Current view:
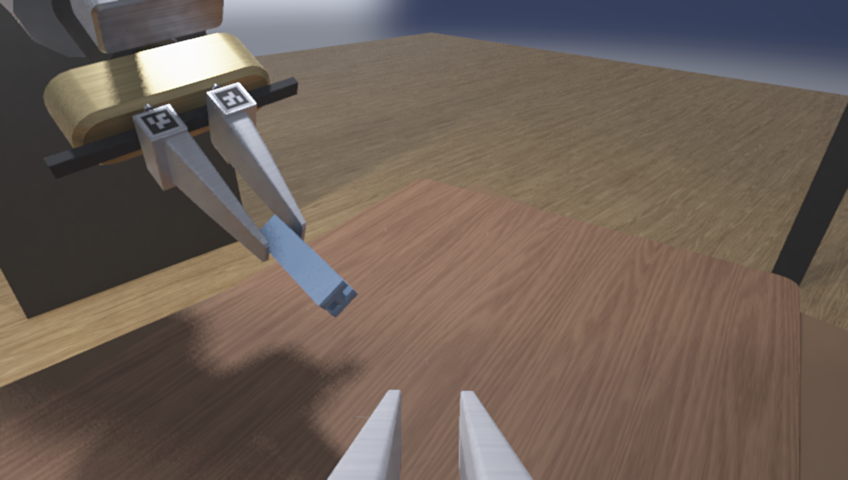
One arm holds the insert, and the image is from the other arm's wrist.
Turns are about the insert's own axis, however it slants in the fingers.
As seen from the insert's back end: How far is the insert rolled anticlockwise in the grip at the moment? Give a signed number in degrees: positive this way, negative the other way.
-27

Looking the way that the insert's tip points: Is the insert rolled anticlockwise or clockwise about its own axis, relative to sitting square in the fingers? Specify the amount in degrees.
27° clockwise

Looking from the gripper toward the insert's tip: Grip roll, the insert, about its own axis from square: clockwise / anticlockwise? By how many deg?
27° clockwise

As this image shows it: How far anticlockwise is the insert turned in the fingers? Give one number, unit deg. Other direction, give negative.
27
